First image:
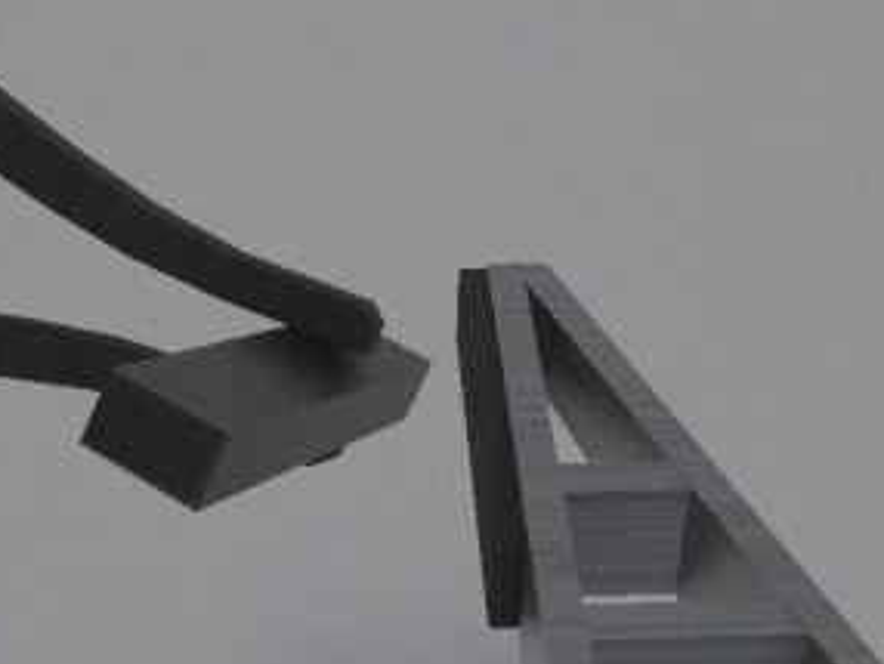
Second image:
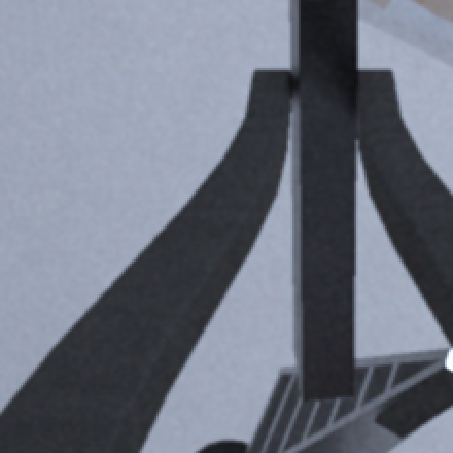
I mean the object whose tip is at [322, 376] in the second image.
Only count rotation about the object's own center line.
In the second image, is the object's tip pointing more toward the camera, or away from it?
Away
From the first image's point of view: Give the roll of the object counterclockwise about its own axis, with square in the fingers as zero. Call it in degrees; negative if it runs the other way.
-7
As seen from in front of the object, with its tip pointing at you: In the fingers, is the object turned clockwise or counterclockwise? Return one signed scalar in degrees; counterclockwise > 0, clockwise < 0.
-7
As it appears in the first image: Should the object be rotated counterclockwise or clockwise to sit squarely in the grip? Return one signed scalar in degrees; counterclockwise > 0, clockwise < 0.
+7
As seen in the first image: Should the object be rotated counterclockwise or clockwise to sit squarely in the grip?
Counterclockwise
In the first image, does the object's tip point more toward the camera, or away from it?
Toward
